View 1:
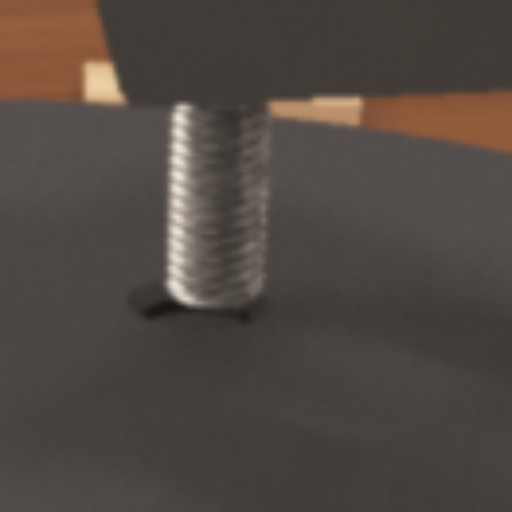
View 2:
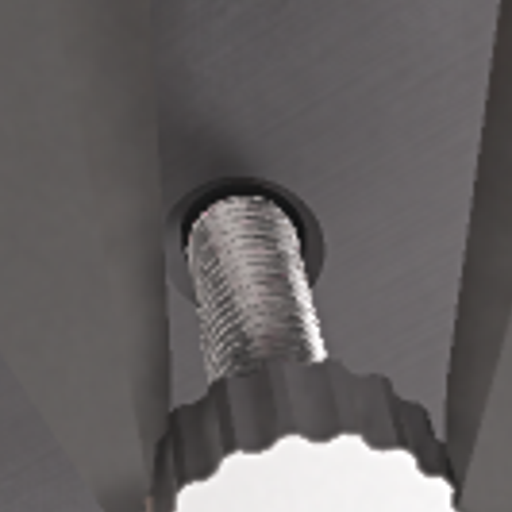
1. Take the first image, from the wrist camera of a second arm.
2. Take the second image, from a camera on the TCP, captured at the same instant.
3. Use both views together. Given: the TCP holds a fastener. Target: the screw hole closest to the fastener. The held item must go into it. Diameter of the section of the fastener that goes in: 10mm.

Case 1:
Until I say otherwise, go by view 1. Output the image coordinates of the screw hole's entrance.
(197, 302)
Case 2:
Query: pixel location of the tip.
(214, 287)
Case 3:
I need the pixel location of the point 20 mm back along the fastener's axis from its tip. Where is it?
(221, 114)
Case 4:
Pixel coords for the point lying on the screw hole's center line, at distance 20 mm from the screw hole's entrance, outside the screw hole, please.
(209, 119)
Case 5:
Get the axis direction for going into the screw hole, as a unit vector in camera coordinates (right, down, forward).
[0.03, 0.89, 0.45]
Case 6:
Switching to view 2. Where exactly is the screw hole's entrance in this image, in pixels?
(242, 249)
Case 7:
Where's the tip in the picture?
(241, 244)
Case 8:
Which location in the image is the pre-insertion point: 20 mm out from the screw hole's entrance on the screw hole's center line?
(231, 386)
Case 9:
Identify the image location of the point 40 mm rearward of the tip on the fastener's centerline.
(294, 508)
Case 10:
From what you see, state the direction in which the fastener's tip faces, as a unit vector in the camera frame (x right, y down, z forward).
[-0.11, -0.69, 0.72]
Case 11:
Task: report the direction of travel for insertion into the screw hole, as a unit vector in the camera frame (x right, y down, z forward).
[0.04, -0.75, 0.66]
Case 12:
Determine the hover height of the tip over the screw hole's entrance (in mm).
2.3 mm
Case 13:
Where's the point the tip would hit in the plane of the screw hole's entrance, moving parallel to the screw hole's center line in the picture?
(242, 229)
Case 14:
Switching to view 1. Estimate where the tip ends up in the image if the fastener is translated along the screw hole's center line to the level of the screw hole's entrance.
(213, 308)
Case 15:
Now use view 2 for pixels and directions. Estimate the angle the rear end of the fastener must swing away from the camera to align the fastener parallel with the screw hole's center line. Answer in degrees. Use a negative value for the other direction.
+6
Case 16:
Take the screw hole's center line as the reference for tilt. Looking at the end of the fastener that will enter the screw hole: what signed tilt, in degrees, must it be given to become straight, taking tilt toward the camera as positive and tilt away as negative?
6°
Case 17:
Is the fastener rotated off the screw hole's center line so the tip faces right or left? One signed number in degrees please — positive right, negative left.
-8
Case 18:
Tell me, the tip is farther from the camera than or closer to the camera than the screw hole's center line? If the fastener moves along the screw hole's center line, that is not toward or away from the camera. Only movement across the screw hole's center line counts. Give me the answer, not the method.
Closer
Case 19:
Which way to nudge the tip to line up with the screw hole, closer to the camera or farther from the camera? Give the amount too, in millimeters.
Farther, 2.1 mm
